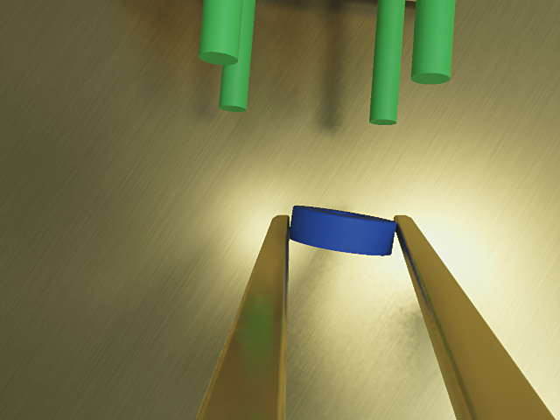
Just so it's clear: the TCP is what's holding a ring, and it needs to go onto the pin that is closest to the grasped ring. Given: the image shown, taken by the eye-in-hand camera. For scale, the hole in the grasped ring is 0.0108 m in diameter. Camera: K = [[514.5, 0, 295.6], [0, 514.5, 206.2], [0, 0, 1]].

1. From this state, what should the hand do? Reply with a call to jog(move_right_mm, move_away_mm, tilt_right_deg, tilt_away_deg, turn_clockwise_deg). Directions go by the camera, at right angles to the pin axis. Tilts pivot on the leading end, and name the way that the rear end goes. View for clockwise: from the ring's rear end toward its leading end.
jog(8.4, 2.0, 5, -5, 0)

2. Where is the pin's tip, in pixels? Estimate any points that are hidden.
(382, 122)

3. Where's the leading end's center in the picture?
(344, 213)

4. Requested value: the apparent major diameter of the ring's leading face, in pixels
104

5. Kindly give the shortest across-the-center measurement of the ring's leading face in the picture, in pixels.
5

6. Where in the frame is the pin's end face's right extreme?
(396, 123)

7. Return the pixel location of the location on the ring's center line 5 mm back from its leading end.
(341, 232)

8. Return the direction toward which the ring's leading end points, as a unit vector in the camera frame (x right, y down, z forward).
[0.15, -0.99, -0.05]

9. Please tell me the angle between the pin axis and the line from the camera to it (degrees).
77.5

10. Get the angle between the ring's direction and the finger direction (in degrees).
65.3

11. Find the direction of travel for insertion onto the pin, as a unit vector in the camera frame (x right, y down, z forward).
[0.08, -1.00, 0.05]

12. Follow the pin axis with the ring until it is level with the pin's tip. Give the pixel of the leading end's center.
(351, 119)

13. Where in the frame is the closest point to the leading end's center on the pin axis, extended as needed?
(376, 216)
